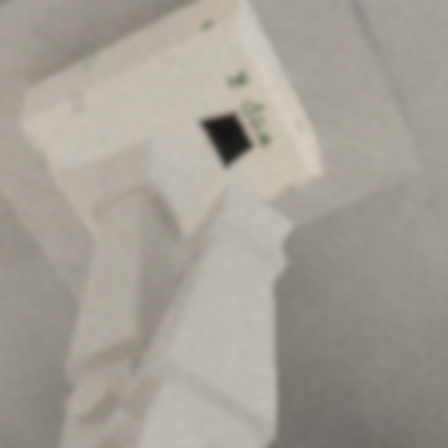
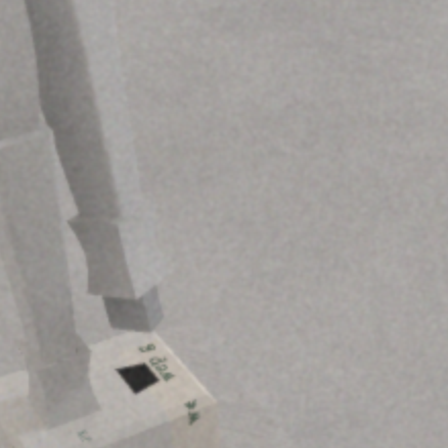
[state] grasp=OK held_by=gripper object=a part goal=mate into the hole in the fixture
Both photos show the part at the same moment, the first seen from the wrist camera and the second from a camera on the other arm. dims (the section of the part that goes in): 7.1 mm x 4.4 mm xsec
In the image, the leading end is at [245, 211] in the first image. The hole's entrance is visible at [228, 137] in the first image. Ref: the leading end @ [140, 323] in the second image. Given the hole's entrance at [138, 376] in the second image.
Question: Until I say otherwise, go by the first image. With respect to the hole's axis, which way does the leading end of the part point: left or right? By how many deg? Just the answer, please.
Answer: 6° right

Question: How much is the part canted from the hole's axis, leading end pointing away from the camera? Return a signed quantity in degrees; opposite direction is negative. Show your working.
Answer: If it were straight, the part would be seen about 30° from end-on
It's seen about 21° from end-on
Its tail end leans 30 - 21 = 9° toward the camera, so its leading end points away from the camera
=> +9

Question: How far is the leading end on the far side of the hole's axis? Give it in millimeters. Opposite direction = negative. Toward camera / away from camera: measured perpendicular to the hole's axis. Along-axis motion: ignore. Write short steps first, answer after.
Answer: The first image: leading end at [245, 211], hole at [228, 137]
The second image: leading end at [140, 323], hole at [138, 376]
Let g be the gap along the axis, d the offset away from the first image's camera, and s the offset to the right in the first image
s ≈ 1.4 mm
In the first image it looks 8.2 mm out along the axis: 0.45 g + 0.89 d - 0.01 s = 8.2
In the second image it looks 7.2 mm out along the axis: 0.79 g - 0.61 d - 0.03 s = 7.2
Solving: g = 11.7 mm, d = 3.3 mm
=> +3.3

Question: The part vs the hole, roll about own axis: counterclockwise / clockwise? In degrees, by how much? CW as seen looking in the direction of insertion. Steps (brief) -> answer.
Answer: Across its leading end, its midline runs from [219, 194] to [270, 228]
Matched to the hole, that would run from [231, 185] to [258, 238]
So it's rolled about 30° counterclockwise
=> 30° counterclockwise
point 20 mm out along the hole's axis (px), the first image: [233, 224]
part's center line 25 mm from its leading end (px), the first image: [222, 305]
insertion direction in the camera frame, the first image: [0.01, -0.64, 0.77]
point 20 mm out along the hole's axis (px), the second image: [122, 259]
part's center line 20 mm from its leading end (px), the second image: [104, 183]
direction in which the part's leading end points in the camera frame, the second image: [0.19, 0.82, 0.53]
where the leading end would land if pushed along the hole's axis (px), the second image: [149, 389]
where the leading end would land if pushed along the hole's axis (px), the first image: [241, 162]

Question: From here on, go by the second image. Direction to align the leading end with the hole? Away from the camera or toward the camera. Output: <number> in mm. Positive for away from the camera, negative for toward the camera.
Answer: +3.4

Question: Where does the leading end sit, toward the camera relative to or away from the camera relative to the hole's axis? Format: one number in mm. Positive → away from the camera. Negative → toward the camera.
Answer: -3.4
